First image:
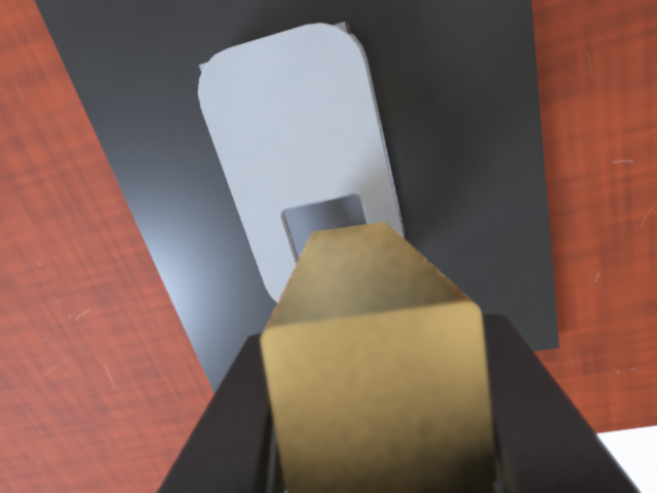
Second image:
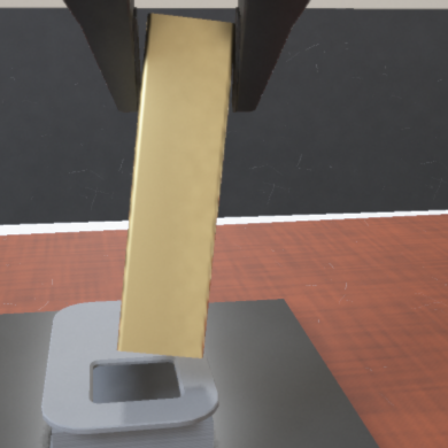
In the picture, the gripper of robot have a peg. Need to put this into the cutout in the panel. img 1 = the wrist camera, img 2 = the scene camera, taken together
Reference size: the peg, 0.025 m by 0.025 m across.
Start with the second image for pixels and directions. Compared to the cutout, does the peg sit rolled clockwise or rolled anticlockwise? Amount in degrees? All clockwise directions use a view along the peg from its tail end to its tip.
5.9° clockwise
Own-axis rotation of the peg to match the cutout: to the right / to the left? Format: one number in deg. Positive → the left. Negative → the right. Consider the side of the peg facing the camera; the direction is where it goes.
-5.9
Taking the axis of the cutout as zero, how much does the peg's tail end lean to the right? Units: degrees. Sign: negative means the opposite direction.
7.1
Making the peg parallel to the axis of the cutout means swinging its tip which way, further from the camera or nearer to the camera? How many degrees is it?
15.1° further
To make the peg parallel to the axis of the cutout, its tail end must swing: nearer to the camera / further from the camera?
nearer
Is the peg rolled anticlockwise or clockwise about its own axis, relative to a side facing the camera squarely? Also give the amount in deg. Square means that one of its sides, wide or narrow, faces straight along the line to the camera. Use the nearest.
0.4° anticlockwise
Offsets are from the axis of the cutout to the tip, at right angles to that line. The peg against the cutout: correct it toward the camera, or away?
away
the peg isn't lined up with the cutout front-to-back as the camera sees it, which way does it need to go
back, away from the camera
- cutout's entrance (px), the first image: (330, 239)
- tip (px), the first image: (354, 265)
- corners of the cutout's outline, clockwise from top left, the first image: (281, 211), (359, 194), (376, 265), (303, 279)
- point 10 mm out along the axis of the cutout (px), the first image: (327, 251)
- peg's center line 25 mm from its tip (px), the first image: (357, 282)
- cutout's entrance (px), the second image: (135, 378)
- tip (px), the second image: (160, 346)
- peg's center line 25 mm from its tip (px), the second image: (168, 264)
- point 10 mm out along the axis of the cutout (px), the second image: (134, 349)
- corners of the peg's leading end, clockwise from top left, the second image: (121, 336), (199, 343), (203, 358), (116, 350)
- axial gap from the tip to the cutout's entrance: 12.8 mm
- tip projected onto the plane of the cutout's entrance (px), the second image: (161, 384)
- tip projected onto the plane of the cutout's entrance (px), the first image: (355, 248)
